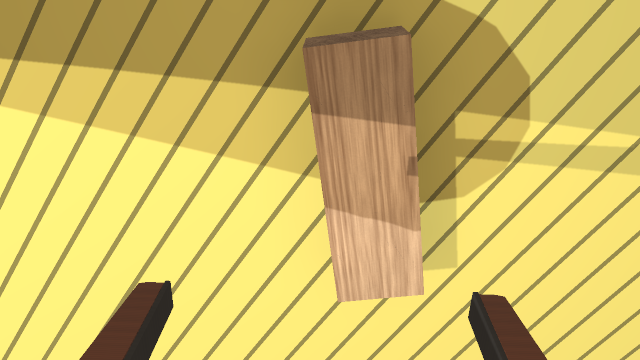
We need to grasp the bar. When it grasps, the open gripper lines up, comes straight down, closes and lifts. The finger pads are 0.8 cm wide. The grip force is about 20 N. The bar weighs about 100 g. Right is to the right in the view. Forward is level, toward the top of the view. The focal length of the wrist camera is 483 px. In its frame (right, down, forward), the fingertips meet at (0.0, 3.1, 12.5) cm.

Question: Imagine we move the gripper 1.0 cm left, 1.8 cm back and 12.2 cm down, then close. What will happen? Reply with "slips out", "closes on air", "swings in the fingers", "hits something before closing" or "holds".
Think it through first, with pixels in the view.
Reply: Open fingertips: (230, 172) and (383, 177)
Their height above the table: 1.0 cm
Way in: a finger hits the bar at (390, 186).
Answer: hits something before closing

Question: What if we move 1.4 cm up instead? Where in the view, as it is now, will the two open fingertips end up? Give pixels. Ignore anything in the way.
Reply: (154, 330) and (485, 342)

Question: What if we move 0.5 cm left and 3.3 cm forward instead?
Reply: (131, 177) and (464, 188)

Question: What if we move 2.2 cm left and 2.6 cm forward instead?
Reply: (65, 201) and (388, 213)

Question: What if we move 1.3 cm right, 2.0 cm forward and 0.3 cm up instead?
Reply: (214, 230) and (541, 242)

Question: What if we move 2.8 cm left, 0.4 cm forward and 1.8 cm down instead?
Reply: (95, 242) and (359, 251)

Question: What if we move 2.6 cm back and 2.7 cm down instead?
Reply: (206, 307) and (438, 316)

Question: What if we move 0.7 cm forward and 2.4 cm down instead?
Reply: (193, 224) and (451, 233)
